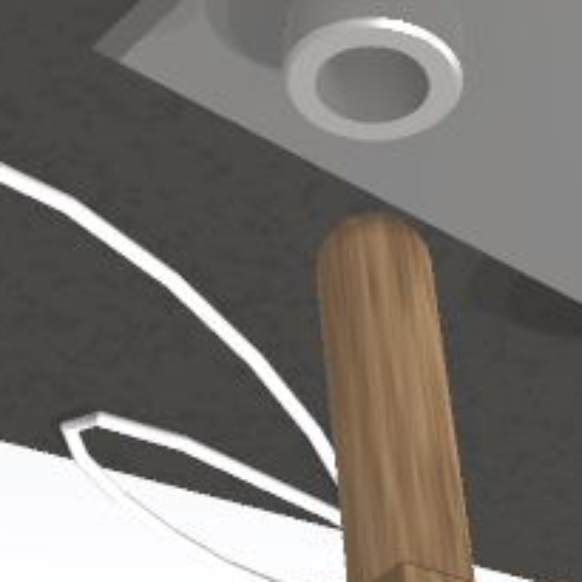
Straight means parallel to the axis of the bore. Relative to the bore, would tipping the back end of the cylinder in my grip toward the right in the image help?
No
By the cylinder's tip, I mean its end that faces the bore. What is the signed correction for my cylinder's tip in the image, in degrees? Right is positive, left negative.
6°
